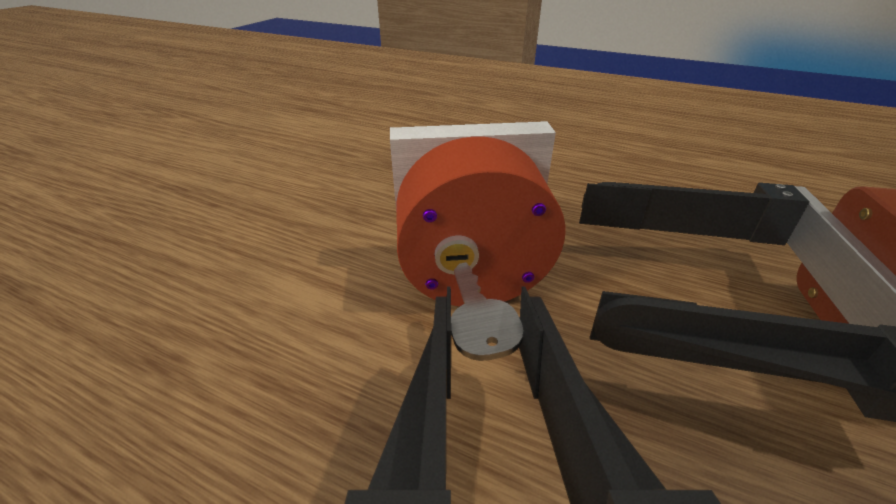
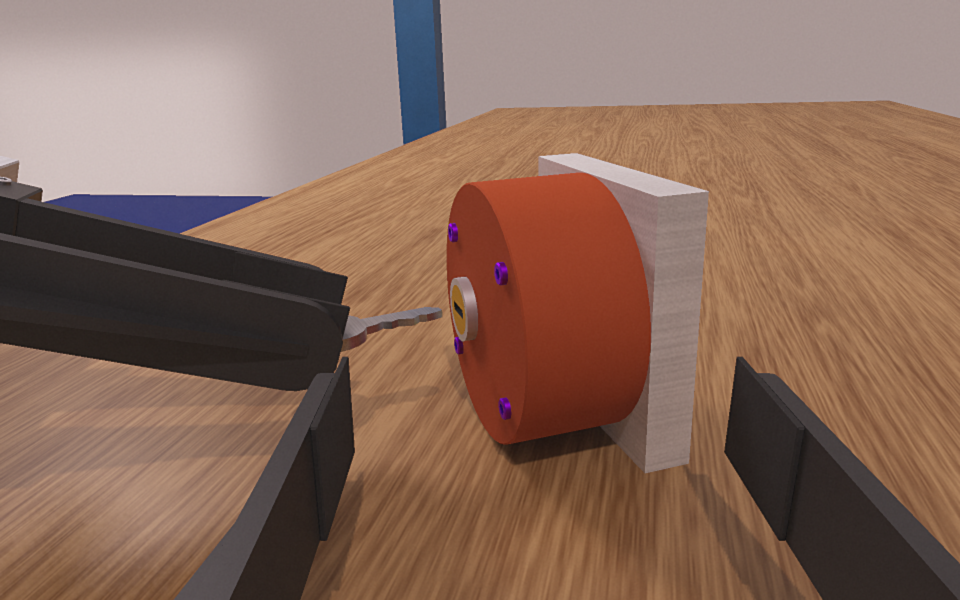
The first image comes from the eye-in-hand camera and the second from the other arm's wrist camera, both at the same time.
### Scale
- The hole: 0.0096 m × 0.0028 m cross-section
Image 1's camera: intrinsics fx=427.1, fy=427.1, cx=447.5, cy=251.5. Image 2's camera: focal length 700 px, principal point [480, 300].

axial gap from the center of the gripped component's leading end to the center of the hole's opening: 5.8 mm
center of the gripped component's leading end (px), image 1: [463, 265]
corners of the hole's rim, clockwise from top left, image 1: [446, 255], [468, 254], [468, 259], [446, 261]
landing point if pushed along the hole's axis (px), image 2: [460, 309]
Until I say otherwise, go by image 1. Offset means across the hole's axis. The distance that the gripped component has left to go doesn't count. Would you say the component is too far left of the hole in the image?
No
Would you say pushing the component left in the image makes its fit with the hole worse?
No
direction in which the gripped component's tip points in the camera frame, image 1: [-0.21, -0.61, 0.76]
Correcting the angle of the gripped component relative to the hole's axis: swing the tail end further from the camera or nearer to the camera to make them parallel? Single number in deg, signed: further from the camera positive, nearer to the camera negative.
-1
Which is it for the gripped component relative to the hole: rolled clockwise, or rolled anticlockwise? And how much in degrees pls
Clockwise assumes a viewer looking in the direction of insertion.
anticlockwise, 4°
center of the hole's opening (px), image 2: [458, 309]
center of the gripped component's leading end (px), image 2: [440, 312]
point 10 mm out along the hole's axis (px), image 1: [460, 272]
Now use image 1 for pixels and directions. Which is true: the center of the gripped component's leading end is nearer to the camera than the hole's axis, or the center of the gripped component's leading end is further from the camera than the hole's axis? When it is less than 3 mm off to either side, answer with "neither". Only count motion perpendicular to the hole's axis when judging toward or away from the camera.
neither
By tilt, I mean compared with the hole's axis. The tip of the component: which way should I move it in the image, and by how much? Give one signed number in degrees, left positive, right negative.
-6°
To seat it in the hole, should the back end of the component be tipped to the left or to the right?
left
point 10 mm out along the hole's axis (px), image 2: [425, 314]
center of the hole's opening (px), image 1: [457, 257]
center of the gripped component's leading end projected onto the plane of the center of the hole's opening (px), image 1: [461, 256]
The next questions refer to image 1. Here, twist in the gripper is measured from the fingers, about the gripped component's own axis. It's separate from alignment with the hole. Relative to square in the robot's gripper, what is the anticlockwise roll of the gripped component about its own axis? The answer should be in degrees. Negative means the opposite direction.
4
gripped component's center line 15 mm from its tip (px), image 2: [391, 321]
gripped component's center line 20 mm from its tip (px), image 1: [475, 298]
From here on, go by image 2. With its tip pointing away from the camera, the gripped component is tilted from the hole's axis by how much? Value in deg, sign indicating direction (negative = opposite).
5
